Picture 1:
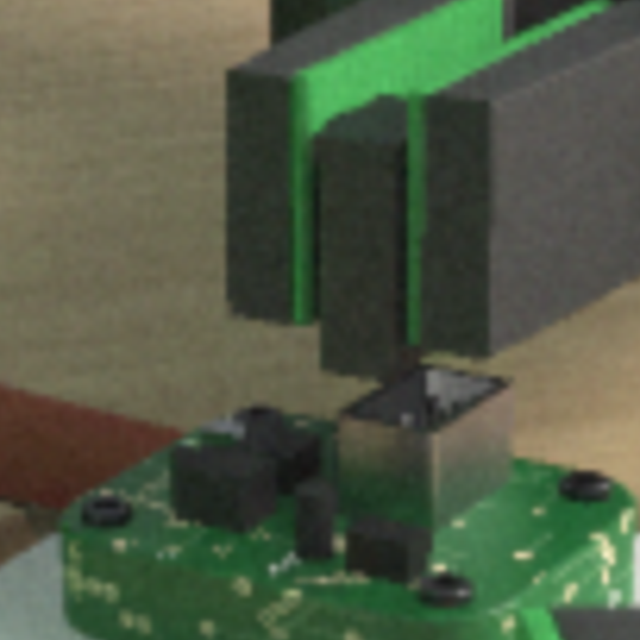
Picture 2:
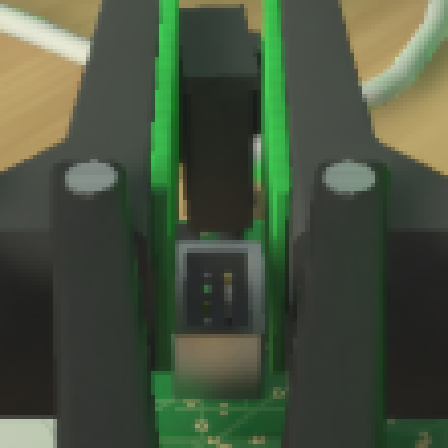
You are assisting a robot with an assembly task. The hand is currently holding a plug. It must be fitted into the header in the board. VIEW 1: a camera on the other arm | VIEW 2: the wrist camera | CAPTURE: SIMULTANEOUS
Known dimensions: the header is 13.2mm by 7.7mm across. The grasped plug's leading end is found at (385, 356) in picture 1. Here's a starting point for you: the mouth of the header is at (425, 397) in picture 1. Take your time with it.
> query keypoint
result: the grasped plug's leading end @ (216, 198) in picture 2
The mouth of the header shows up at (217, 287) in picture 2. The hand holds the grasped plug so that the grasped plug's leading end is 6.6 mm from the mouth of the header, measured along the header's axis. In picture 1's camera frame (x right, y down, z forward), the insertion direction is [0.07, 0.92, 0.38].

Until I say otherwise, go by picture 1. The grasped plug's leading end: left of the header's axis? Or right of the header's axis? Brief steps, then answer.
Tip at (385, 356), header at (425, 397)
Gap along the axis ≈ 6.6 mm
Pushed straight in, it lands at (385, 424)
Its miss has a component of 39.6 px left
Scale that way ≈ 11.12 px/mm
Offset = 39.6 / 11.12 = 3.6 mm
Answer: Left
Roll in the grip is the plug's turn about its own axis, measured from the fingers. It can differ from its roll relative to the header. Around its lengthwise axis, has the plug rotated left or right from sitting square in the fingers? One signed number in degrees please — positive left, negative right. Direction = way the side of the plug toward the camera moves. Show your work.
Across its tip, its midline runs from (347, 350) to (425, 361)
Square in the fingers, that would run from (349, 349) to (423, 362)
So it's rolled about 5° right
Answer: -5
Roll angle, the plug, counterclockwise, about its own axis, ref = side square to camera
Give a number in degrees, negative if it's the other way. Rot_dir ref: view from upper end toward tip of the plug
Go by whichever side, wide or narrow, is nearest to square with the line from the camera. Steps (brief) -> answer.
Across its tip, its midline runs from (347, 350) to (425, 361)
Square to the camera, that would run from (343, 356) to (428, 355)
So it's rolled about 23° clockwise
Answer: -23
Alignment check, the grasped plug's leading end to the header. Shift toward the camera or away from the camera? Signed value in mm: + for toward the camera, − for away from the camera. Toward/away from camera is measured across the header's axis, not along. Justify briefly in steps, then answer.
Picture 1: tip at (385, 356), header at (425, 397)
Picture 2: tip at (216, 198), header at (217, 287)
Let g be the gap along the axis, d the offset away from picture 1's camera, and s the offset to the right in picture 1
s ≈ -3.6 mm
In picture 1 it looks 3.7 mm out along the axis: 0.93 g + 0.36 d = 3.7
In picture 2 it looks 10.1 mm out along the axis: 0.75 g - 0.58 d - 0.31 s = 10.1
Solving: g = 6.6 mm, d = -6.9 mm
Answer: -6.9
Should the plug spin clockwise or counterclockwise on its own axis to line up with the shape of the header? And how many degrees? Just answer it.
Clockwise, 5 deg
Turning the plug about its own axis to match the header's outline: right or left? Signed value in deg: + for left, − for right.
5
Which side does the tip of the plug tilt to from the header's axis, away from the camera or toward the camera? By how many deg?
0 deg
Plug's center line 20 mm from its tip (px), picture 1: (387, 141)
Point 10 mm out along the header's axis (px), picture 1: (426, 295)
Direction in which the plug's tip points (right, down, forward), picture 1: [0.07, 0.92, 0.38]
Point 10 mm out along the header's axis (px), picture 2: (217, 218)
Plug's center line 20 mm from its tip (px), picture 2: (215, 55)
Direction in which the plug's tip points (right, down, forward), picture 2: [0.00, 0.88, 0.48]
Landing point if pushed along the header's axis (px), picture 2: (216, 243)
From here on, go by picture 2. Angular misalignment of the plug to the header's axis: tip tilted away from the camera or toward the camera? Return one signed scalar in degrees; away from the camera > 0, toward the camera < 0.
0
